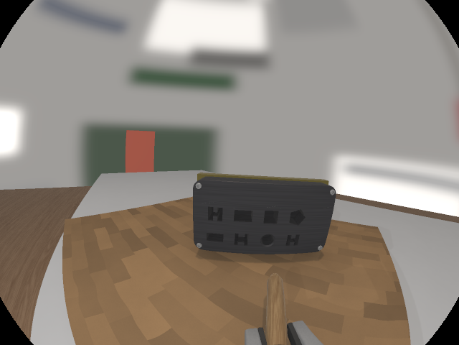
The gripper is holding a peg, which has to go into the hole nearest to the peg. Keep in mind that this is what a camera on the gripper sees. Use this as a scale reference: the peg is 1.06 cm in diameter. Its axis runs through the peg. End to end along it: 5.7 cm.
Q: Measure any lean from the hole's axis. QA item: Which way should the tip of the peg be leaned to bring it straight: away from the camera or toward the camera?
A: The tip should be leaned 2° toward the camera.
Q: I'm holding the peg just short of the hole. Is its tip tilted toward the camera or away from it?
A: Away from the camera.
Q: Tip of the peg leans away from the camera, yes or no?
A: Yes
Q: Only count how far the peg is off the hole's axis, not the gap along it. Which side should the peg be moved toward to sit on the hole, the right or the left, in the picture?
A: right
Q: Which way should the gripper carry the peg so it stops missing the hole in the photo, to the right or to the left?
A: It should carry it to the right.
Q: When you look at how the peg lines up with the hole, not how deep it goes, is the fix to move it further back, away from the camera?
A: No
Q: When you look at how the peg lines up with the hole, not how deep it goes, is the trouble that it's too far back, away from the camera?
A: Yes
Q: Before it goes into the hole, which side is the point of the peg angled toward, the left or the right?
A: It's angled toward the right.
